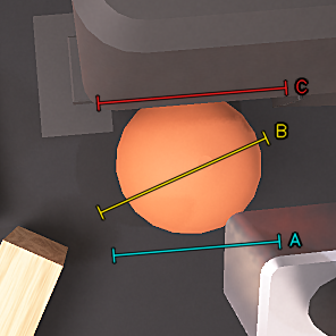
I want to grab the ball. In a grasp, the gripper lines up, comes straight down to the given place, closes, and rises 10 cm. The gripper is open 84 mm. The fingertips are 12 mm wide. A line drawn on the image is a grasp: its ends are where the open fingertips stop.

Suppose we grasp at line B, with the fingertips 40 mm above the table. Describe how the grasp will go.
It's held firmly, and lifts cleanly.
